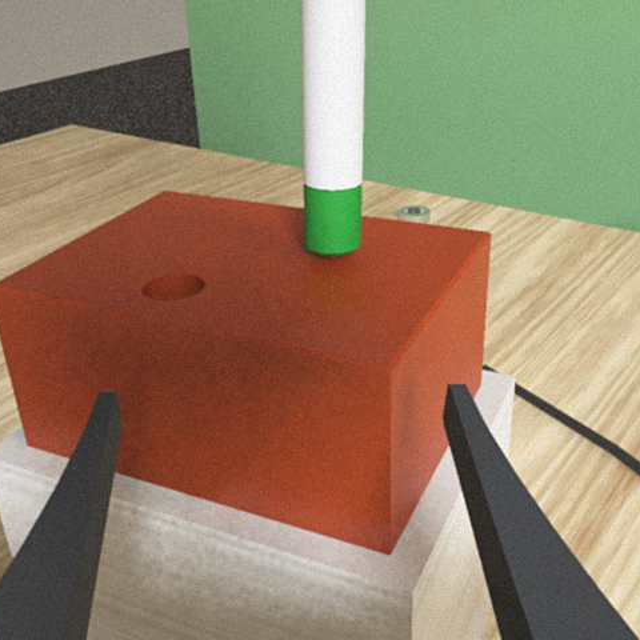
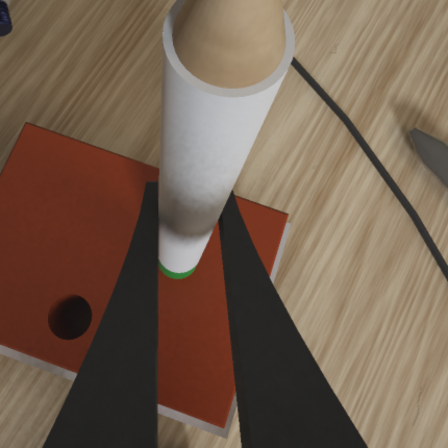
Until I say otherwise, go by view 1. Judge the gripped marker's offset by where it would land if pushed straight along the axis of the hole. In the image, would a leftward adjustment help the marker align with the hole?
Yes
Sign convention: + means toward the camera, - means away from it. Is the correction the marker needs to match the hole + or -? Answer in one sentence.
The correction is +.
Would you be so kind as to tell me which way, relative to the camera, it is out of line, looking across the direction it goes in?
Away from the camera
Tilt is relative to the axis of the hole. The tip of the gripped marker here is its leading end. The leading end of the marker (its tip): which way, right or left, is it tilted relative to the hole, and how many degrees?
Left, 2°
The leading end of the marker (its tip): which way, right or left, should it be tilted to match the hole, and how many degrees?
Right, 2°
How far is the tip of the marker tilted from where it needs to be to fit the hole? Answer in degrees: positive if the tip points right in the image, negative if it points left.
-2°
